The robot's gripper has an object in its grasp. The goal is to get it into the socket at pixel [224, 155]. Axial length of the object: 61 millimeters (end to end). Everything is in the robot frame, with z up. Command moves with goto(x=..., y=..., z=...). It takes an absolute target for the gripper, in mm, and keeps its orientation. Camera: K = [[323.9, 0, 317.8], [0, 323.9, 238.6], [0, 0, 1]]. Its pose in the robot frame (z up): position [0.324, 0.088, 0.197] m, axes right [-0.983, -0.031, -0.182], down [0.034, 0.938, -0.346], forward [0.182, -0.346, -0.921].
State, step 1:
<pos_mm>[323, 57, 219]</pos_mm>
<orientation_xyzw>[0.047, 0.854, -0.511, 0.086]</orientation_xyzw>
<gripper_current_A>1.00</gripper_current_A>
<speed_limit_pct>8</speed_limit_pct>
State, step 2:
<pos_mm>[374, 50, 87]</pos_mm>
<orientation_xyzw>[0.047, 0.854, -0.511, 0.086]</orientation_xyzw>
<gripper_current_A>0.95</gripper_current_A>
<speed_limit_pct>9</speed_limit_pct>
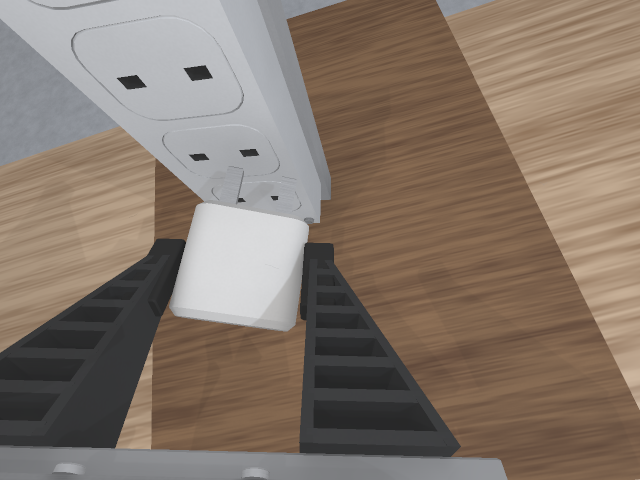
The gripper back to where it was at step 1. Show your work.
Now at [374, 50, 87]
Move by [-51, 7, 132]
x: 374 - 51 = 323
y: 50 + 7 = 57
z: 87 + 132 = 219
Answer: goto(x=323, y=57, z=219)
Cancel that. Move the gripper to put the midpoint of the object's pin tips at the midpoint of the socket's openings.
goto(x=389, y=44, z=94)
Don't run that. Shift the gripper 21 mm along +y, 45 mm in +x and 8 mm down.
goto(x=419, y=71, z=79)
